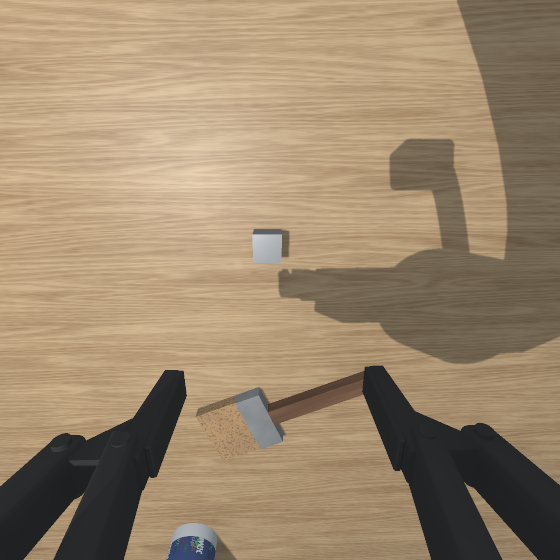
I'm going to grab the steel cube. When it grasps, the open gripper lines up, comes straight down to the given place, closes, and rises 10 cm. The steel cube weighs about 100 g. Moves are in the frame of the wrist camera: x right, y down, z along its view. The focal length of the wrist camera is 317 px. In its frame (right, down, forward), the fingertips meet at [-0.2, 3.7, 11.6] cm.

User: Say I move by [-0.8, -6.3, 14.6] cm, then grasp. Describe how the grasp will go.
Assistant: It's held firmly, and lifts cleanly.
